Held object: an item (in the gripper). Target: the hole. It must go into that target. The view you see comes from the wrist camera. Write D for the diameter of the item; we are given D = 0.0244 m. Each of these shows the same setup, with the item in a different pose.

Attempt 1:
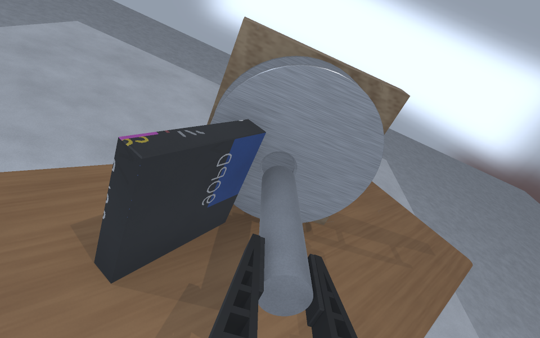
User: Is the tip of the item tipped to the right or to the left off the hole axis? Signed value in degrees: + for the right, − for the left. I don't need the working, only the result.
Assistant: 1
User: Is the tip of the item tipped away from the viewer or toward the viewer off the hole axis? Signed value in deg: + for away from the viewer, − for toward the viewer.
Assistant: 5
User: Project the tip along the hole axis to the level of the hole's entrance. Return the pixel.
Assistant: (277,171)

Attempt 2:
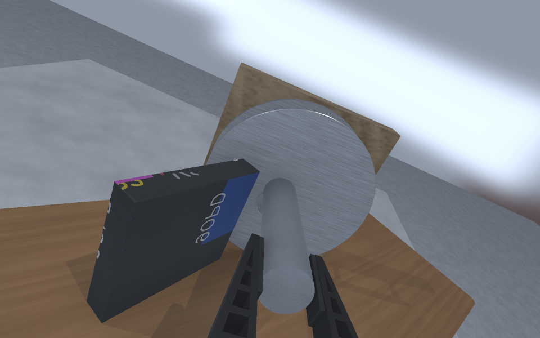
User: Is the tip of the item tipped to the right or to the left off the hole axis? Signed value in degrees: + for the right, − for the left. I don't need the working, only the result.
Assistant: 0
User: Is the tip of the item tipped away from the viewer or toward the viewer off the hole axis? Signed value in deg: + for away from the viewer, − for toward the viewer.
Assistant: 7
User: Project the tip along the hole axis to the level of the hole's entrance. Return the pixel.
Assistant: (279,189)

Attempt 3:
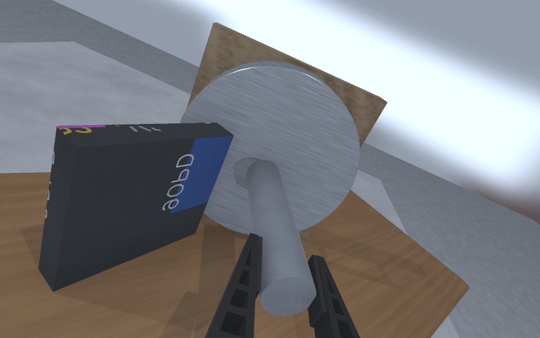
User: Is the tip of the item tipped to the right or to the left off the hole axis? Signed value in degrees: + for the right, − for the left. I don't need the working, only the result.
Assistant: -7
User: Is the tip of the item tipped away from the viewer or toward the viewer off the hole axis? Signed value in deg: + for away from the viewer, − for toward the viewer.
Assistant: -3
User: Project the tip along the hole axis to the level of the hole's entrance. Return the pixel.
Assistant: (263,173)

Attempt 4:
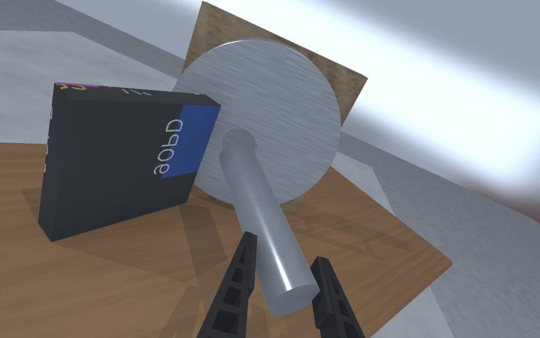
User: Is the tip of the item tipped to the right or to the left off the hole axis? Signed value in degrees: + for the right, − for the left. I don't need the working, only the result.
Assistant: -22
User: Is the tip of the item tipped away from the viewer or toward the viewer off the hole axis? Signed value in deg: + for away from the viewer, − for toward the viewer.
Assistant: -11
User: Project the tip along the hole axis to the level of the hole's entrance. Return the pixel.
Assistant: (240,140)

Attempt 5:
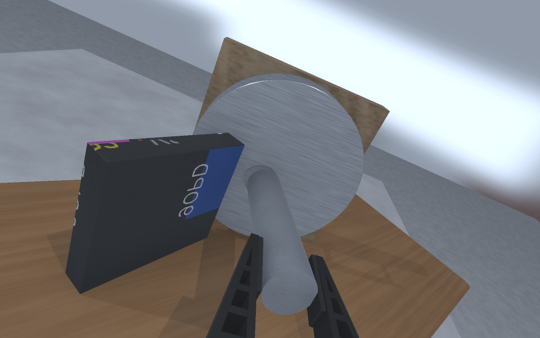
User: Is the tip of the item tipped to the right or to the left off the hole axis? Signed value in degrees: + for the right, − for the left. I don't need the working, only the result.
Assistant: -7
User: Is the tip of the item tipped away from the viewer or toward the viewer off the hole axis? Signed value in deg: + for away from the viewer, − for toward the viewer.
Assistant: 3
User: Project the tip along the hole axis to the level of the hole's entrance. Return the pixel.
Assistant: (263,178)

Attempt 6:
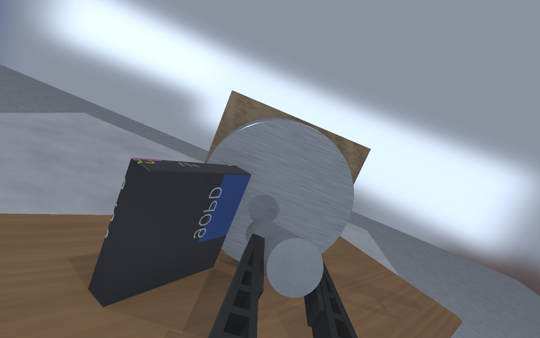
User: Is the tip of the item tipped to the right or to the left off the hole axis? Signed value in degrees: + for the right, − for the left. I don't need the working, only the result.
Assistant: -7
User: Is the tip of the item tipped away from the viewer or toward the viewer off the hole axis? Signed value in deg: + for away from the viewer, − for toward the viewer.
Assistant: 17
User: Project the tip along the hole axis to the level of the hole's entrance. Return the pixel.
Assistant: (260,218)

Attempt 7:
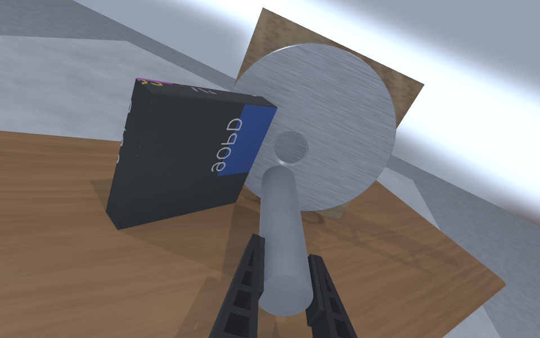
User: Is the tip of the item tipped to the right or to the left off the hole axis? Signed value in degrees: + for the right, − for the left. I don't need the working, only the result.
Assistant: -6
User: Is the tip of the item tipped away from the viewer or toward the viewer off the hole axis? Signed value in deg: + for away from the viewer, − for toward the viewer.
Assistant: -2
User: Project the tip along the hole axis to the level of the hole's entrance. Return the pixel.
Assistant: (280,167)

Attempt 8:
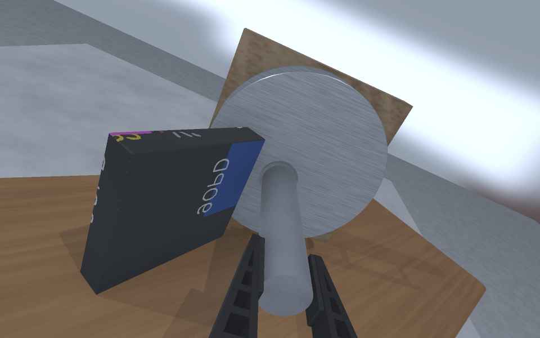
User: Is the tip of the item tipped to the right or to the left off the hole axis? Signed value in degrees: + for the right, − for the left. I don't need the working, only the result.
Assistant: 0
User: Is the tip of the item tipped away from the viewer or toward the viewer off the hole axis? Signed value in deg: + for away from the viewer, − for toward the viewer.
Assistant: 0
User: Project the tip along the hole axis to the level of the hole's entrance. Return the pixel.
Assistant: (278,178)
